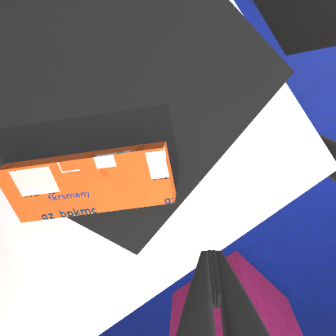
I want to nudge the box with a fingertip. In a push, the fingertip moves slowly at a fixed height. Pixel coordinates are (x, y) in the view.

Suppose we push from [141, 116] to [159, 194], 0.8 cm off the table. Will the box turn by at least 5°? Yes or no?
Yes
